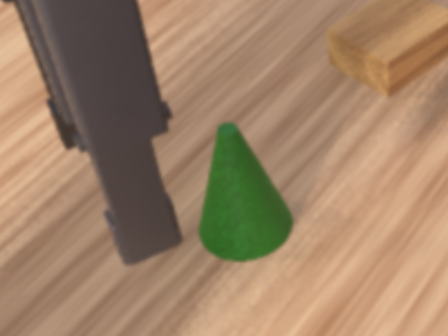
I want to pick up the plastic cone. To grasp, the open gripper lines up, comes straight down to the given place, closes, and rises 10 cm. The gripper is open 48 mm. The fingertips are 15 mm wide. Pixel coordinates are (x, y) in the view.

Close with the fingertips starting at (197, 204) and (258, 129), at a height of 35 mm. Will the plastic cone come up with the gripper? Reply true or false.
true
